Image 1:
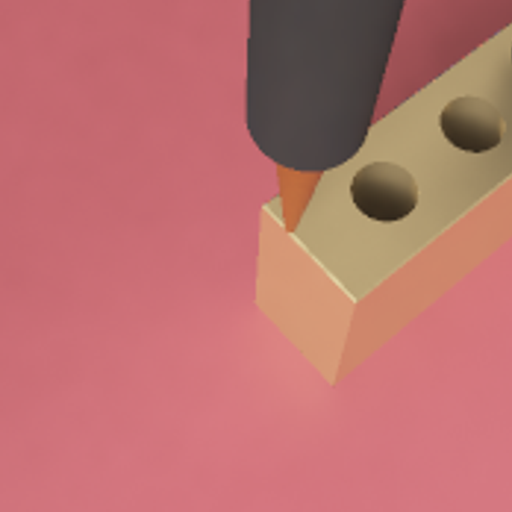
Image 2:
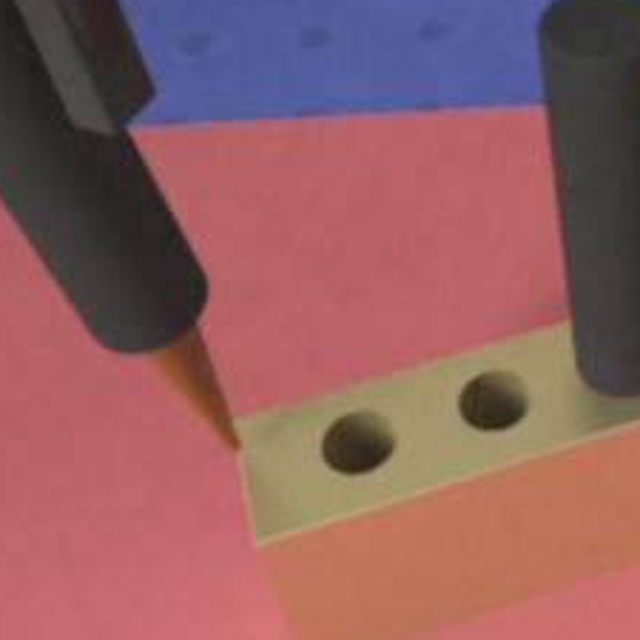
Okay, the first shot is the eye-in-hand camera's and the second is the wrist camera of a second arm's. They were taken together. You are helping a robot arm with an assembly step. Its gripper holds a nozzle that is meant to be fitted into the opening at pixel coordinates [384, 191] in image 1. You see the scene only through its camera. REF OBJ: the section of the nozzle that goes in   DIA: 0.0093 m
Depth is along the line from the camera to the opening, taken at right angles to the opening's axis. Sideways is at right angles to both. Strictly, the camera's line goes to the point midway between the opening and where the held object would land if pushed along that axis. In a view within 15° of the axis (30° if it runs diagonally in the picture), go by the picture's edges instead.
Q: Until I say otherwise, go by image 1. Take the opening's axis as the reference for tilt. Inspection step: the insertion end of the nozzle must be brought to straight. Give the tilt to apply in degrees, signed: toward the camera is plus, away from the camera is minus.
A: 6.5°
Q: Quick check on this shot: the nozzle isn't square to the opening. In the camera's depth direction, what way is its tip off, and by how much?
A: Away from the camera, 6.5°
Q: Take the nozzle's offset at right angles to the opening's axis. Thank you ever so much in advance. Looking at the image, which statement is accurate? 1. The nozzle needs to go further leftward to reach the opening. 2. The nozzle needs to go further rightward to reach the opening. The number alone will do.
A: 2
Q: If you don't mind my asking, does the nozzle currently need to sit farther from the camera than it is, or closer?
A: farther
